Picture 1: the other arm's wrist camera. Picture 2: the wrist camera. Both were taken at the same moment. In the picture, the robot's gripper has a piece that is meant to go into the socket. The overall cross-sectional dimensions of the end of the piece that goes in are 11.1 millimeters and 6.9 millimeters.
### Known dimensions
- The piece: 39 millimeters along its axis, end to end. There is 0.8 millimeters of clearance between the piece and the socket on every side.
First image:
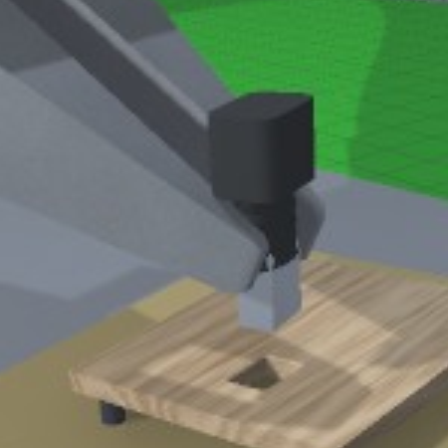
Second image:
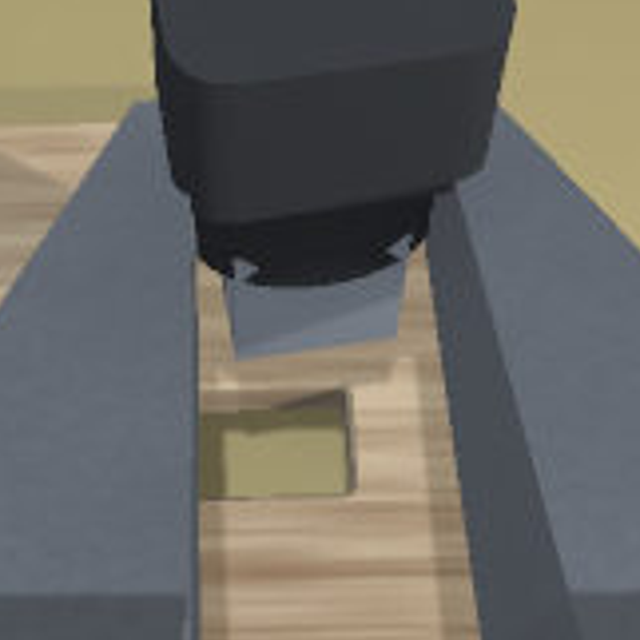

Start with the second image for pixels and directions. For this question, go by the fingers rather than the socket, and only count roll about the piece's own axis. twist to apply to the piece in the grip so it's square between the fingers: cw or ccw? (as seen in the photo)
cw

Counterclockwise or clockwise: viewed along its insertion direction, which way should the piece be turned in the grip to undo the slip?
It should be turned clockwise in the grip.

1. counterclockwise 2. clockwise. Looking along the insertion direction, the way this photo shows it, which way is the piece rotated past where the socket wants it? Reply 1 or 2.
1

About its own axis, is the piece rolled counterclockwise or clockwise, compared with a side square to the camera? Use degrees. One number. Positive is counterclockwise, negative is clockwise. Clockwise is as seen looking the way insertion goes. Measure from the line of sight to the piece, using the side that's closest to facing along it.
14

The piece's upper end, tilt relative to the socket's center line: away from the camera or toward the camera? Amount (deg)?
0 degrees

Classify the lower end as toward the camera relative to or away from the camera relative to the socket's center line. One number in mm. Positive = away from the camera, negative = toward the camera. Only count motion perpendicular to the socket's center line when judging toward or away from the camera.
4.4

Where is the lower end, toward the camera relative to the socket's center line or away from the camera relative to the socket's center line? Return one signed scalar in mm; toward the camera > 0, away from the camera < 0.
-4.4
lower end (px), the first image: (270, 318)
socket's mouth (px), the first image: (264, 372)
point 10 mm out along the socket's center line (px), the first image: (262, 323)
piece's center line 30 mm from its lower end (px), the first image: (263, 159)
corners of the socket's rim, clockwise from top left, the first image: (226, 379), (265, 355), (302, 364), (263, 390)
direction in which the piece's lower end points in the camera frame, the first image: [0.10, 0.91, 0.39]
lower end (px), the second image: (306, 306)
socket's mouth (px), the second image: (263, 439)
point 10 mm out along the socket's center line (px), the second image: (265, 382)
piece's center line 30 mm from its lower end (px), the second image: (322, 65)
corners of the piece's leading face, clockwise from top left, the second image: (224, 275), (372, 254), (391, 338), (239, 360)
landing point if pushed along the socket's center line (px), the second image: (301, 385)
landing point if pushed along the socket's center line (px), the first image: (273, 383)
